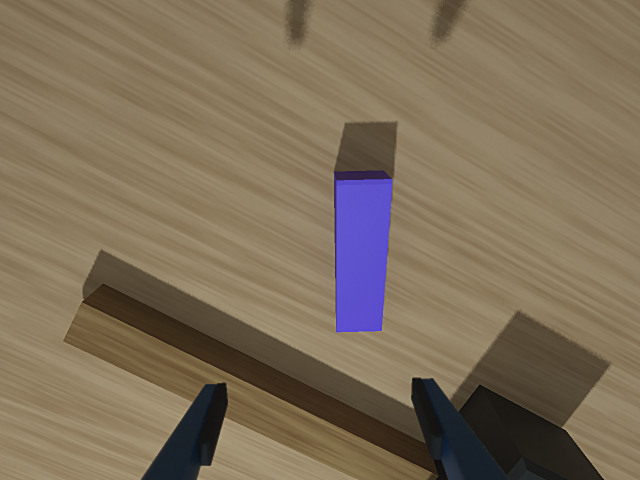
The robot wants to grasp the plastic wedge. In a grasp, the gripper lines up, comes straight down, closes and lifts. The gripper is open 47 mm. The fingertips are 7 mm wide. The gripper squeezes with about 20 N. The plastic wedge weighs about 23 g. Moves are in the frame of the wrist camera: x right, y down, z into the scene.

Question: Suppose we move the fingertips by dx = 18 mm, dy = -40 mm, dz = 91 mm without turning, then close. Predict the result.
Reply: It's held firmly, and lifts cleanly.

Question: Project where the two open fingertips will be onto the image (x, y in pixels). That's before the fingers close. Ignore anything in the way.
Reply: (307, 238) and (411, 236)

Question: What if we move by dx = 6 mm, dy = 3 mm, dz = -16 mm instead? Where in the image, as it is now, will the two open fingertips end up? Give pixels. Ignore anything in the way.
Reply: (238, 428) and (450, 422)

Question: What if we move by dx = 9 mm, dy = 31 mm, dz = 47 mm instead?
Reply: (277, 435) and (409, 432)
